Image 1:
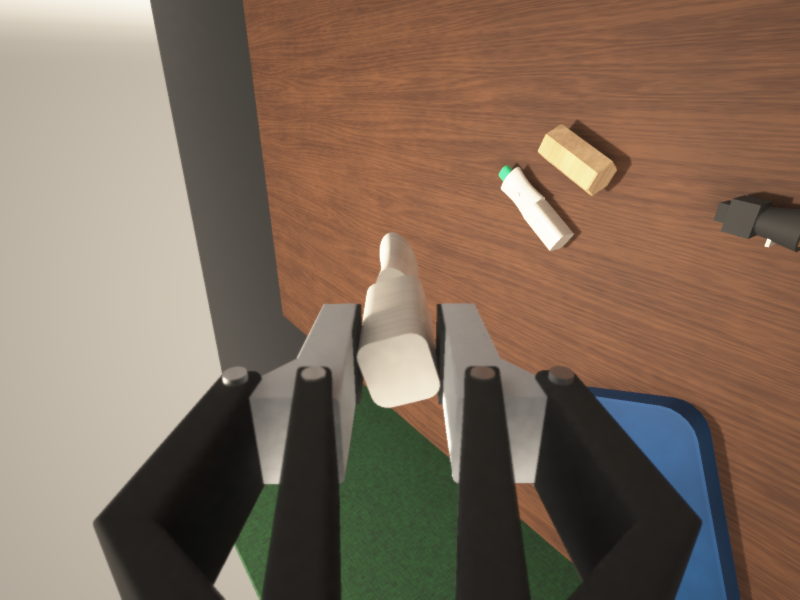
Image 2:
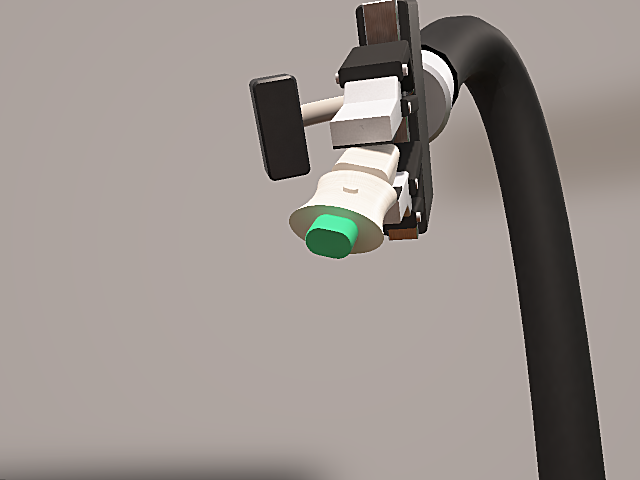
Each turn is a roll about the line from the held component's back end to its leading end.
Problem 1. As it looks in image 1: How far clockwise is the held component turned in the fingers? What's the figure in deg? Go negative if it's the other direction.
-16
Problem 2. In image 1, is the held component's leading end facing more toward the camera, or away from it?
away
